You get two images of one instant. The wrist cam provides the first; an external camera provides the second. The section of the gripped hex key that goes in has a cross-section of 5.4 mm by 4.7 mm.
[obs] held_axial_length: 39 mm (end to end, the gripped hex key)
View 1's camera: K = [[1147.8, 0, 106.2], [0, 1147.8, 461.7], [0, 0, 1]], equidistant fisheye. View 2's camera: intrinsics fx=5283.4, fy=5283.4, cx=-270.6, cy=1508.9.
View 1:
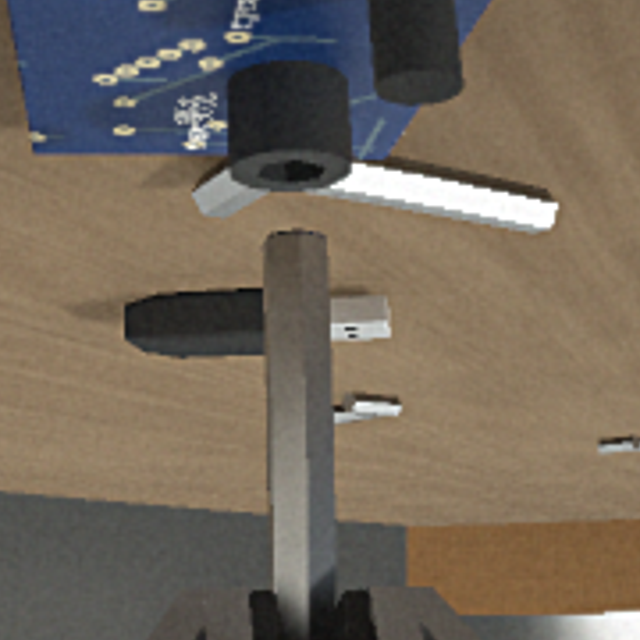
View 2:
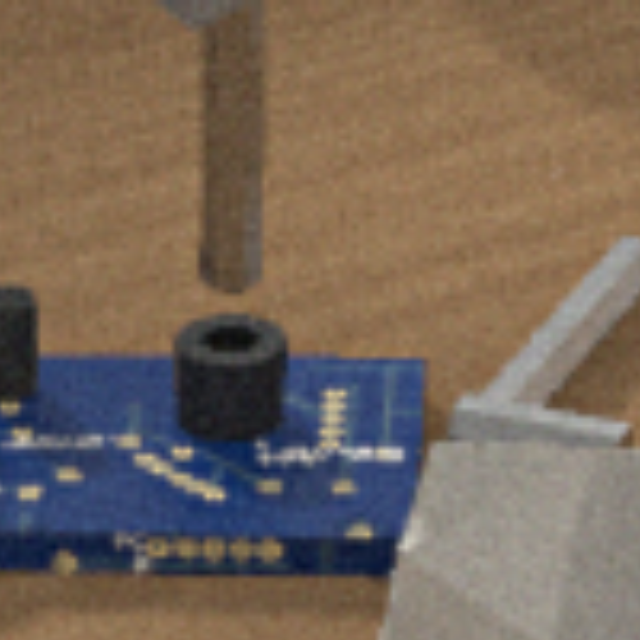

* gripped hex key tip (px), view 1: (294, 237)
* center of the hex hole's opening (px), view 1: (291, 172)
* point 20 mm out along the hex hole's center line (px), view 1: (299, 426)
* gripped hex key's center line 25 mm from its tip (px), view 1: (301, 565)
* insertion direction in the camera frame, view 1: [0.00, -1.00, 0.09]
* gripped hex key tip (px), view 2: (230, 282)
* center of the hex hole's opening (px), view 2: (230, 339)
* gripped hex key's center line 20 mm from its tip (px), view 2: (233, 62)
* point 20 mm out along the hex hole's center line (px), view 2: (231, 122)
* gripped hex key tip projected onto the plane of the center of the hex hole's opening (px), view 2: (230, 339)
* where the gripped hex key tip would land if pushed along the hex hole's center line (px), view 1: (291, 172)
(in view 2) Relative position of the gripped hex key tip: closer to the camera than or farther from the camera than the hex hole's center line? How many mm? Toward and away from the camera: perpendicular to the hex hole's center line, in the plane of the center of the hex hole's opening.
0 mm
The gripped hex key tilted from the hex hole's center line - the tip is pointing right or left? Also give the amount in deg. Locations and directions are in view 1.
left, 0.1°
